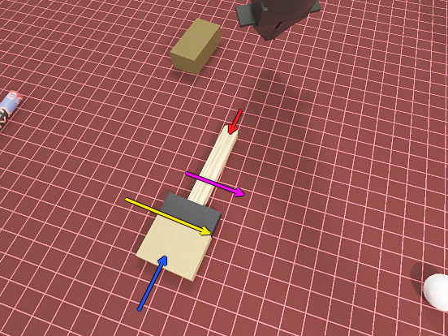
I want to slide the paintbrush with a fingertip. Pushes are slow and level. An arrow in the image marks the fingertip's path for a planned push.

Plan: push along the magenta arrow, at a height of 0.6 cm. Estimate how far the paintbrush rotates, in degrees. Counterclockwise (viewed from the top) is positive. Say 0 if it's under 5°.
-42
